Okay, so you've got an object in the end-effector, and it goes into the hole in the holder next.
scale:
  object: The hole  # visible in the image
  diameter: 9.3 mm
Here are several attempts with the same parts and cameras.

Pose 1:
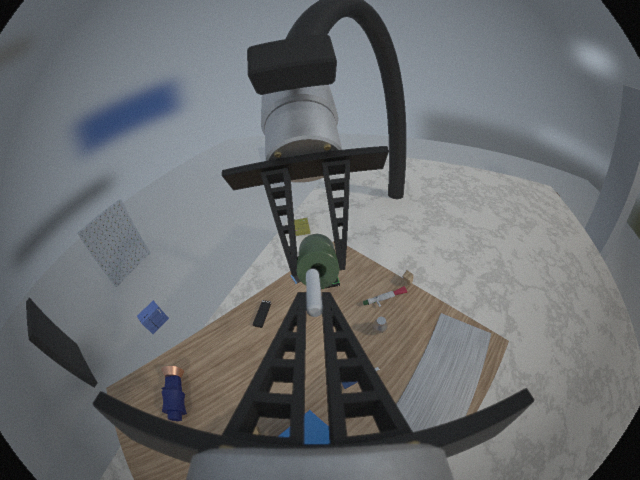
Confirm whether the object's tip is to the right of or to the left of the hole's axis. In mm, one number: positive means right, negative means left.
-3
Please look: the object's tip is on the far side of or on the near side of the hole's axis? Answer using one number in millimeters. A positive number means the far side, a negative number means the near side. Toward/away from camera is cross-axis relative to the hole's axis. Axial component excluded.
-1
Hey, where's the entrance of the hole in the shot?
[318, 271]
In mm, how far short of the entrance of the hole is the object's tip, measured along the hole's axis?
3 mm

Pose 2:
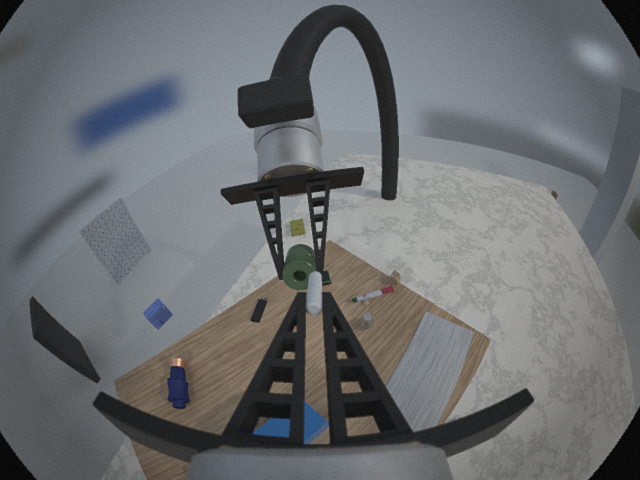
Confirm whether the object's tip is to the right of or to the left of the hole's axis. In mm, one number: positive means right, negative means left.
10
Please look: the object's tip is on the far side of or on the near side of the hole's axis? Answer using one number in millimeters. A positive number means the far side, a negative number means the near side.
-18
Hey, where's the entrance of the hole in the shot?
[299, 276]
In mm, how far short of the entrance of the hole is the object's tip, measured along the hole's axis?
29 mm

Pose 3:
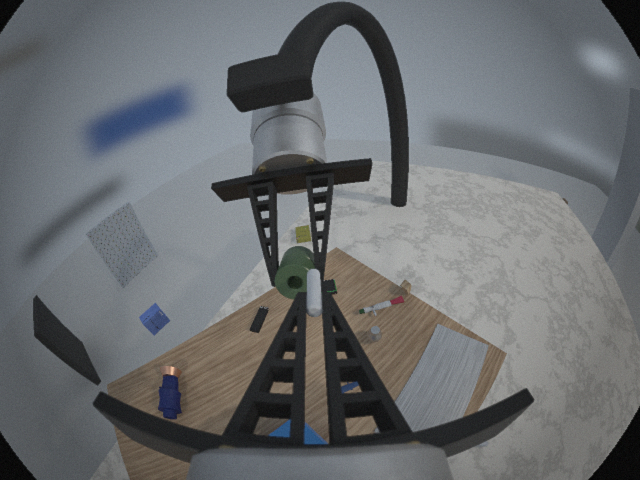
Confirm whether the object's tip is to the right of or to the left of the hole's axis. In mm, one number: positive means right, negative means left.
10
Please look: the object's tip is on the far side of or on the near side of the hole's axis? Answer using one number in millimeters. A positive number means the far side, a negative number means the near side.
-11
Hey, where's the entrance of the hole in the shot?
[294, 283]
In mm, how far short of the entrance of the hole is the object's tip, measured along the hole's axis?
4 mm

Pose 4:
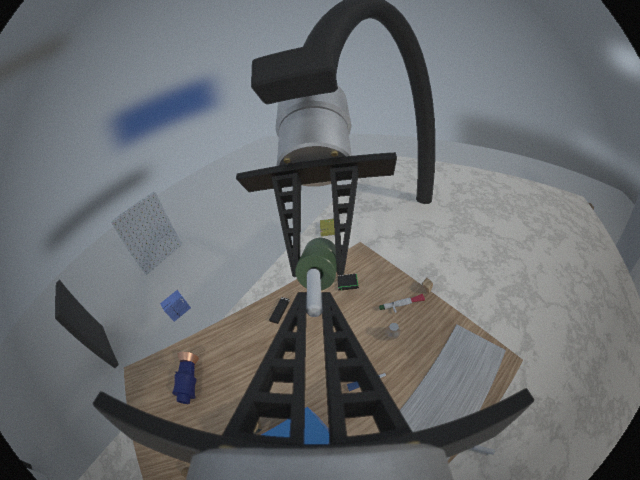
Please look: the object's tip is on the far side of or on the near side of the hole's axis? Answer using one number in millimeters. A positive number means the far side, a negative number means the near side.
-5
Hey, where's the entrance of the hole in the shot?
[315, 274]
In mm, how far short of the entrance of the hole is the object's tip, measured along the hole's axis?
8 mm

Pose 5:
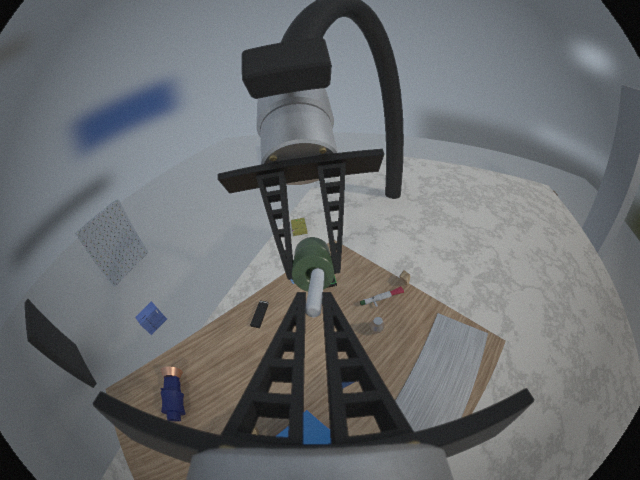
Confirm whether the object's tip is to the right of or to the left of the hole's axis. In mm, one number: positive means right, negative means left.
3
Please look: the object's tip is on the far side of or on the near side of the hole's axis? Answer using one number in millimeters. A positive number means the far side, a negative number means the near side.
-3
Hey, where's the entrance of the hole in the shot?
[313, 275]
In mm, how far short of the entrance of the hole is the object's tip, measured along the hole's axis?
4 mm

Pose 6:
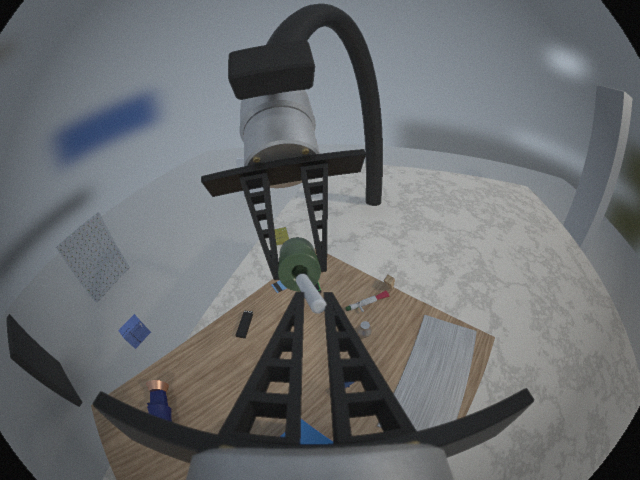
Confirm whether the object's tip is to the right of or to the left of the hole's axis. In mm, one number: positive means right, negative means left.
1
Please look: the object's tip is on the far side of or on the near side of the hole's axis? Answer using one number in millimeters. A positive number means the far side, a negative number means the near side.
2
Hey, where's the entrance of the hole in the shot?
[299, 273]
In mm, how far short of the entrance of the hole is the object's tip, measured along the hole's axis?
3 mm

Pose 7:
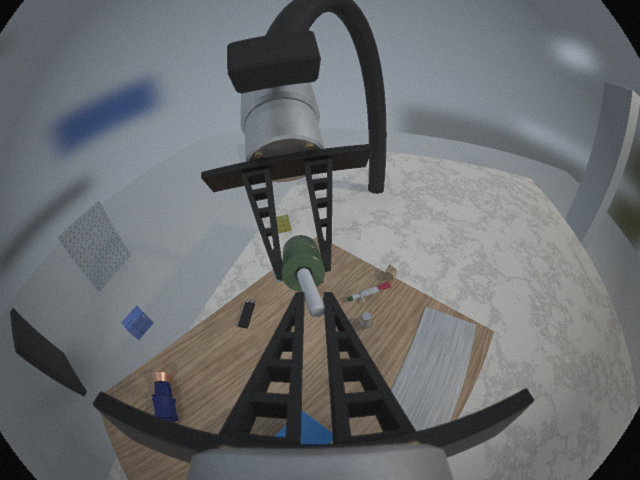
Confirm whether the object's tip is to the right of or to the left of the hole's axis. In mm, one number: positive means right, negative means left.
0
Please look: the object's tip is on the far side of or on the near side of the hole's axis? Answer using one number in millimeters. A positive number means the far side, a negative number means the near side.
-2
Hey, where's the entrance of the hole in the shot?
[303, 274]
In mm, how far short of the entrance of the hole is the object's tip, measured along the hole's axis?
1 mm

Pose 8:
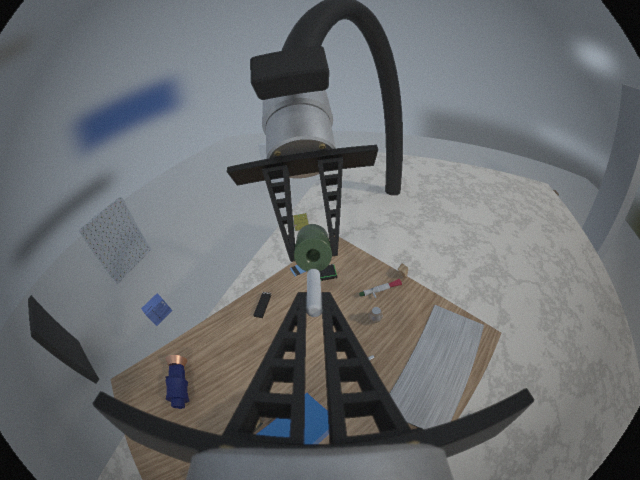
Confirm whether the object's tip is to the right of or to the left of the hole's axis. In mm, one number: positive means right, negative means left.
0
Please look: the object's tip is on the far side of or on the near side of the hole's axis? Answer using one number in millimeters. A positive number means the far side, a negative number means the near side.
0
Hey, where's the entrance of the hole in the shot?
[313, 256]
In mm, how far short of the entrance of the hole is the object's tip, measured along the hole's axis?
22 mm
